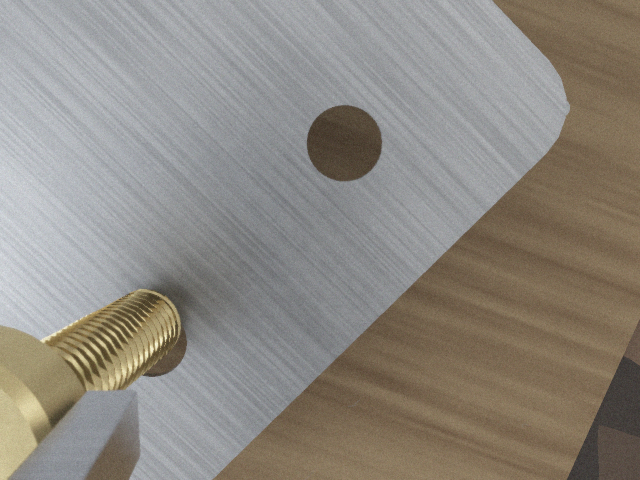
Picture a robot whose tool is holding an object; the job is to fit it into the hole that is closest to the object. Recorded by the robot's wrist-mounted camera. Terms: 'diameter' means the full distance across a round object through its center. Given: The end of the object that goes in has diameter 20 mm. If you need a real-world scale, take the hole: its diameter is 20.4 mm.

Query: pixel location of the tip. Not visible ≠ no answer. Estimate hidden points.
[148, 323]
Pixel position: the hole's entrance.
[150, 341]
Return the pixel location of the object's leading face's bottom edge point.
[149, 354]
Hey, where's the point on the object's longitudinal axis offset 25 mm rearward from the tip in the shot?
[107, 350]
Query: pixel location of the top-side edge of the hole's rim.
[149, 306]
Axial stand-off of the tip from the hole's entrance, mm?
2.5 mm
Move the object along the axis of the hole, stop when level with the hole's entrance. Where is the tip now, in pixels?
[150, 320]
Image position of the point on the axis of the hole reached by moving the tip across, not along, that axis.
[148, 344]
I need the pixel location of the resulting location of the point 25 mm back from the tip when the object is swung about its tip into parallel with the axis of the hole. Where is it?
[122, 350]
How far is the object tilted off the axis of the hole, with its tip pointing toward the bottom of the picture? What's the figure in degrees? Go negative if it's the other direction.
-0.2
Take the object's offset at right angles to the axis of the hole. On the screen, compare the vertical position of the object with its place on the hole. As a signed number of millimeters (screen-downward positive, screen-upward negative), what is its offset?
-6.0 mm
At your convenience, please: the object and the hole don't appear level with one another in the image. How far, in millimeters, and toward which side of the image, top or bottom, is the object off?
Toward the top, 6.0 mm
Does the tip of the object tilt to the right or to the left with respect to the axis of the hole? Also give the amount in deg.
8.5° right
